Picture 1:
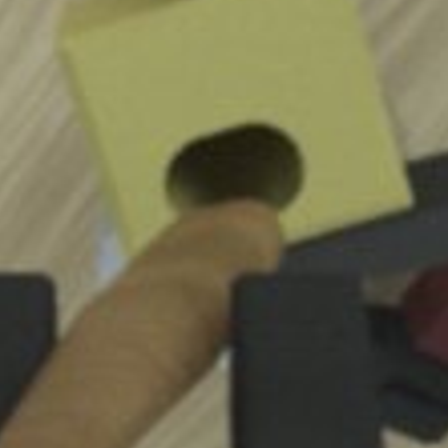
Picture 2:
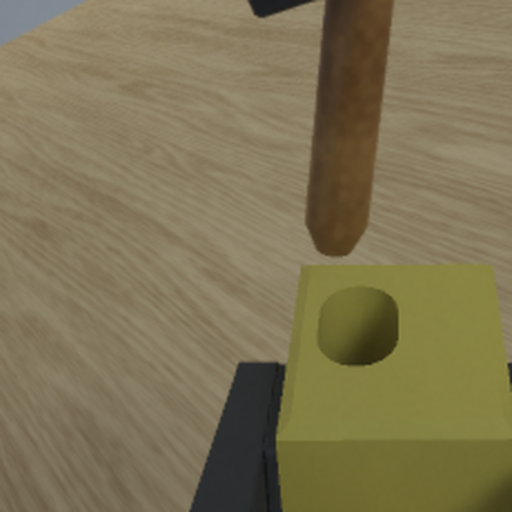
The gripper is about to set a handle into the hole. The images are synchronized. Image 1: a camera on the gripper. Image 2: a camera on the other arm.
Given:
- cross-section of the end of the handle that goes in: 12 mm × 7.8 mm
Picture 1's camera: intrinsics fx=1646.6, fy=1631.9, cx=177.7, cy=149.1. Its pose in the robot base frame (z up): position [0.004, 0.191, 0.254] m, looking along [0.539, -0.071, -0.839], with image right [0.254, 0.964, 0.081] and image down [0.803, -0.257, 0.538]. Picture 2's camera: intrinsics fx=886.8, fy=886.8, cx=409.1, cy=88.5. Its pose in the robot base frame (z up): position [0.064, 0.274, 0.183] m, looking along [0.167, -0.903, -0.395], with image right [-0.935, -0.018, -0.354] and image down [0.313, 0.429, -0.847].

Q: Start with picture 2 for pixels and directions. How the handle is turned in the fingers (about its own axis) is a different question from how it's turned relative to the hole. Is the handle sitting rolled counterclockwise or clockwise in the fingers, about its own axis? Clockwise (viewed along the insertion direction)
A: Counterclockwise
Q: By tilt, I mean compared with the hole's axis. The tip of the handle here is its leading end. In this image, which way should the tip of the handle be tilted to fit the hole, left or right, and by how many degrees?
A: Right, 7 degrees
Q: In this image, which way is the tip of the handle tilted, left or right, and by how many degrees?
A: Left, 7 degrees
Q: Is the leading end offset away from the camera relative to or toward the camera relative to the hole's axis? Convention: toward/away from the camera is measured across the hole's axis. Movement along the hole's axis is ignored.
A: Away
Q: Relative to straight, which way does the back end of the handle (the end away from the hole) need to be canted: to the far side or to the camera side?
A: Camera side
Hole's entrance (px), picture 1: x=234, y=177
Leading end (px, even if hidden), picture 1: x=229, y=237
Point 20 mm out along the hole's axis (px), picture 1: x=249, y=224
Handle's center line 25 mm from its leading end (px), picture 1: x=181, y=296
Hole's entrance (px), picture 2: x=358, y=324
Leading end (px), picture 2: x=334, y=243
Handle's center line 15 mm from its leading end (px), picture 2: x=346, y=131
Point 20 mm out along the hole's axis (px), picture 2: x=354, y=197
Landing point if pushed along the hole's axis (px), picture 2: x=337, y=312
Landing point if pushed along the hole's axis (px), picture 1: x=222, y=209
